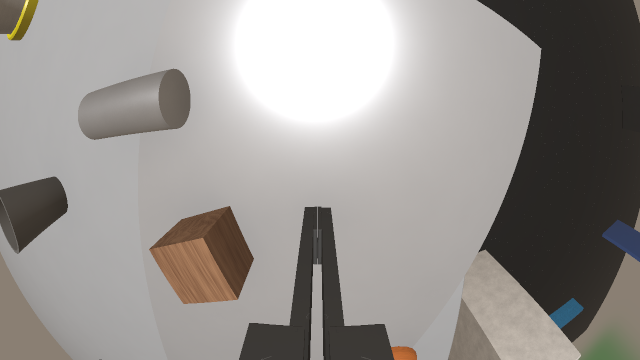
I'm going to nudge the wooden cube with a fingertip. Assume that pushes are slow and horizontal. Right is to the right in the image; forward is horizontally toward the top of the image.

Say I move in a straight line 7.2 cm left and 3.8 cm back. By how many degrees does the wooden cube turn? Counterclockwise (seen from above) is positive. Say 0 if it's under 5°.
-34

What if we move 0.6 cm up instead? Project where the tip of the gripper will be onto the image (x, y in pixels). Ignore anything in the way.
(317, 226)
